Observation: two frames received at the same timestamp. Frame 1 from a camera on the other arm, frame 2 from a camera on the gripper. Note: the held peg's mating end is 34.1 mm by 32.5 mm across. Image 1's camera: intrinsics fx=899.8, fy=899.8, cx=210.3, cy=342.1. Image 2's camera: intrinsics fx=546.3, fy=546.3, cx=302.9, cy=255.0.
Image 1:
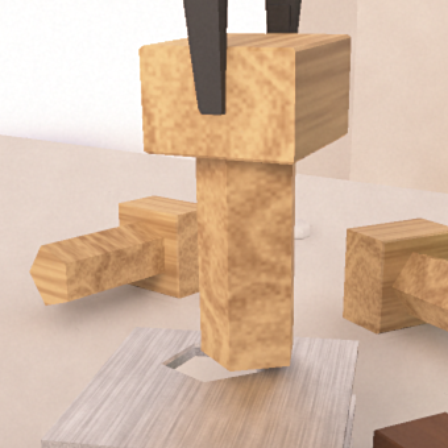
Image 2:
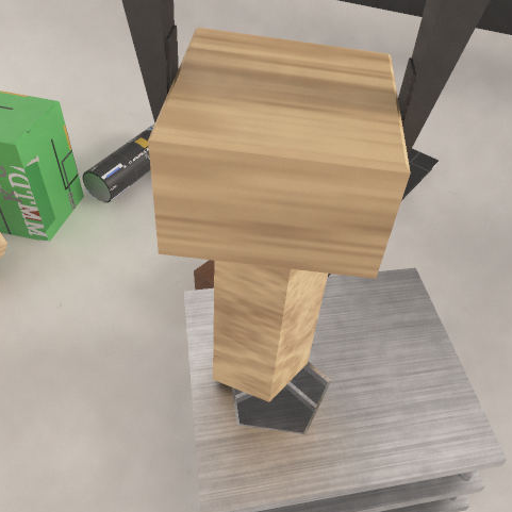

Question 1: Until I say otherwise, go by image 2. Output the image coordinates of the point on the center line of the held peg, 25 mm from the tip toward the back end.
(262, 314)
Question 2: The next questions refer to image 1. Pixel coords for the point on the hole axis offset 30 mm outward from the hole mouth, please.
(214, 279)
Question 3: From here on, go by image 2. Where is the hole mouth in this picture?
(277, 387)
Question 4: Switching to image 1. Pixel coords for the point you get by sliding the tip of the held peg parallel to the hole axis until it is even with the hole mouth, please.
(250, 357)
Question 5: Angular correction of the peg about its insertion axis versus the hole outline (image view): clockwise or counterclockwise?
counterclockwise
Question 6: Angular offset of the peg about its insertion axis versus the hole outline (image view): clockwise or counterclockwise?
clockwise
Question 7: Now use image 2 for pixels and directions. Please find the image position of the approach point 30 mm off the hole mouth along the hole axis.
(282, 337)
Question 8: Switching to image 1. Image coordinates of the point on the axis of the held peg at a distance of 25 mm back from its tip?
(250, 286)
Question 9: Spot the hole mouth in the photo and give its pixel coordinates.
(215, 360)
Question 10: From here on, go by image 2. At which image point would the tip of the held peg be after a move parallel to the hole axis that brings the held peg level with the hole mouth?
(257, 361)
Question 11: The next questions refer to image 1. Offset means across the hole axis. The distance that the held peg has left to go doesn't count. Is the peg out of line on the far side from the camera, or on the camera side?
On the far side from the camera, 3.0 mm.
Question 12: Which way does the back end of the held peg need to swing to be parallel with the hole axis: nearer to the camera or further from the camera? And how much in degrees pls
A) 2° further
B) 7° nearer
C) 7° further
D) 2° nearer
A
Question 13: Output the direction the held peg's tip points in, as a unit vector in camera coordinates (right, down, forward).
[0.02, 0.92, 0.39]
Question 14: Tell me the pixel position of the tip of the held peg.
(250, 352)
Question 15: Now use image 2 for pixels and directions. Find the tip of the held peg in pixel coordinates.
(257, 358)
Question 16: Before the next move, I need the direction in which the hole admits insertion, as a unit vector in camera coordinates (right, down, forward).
[-0.08, 0.70, 0.71]
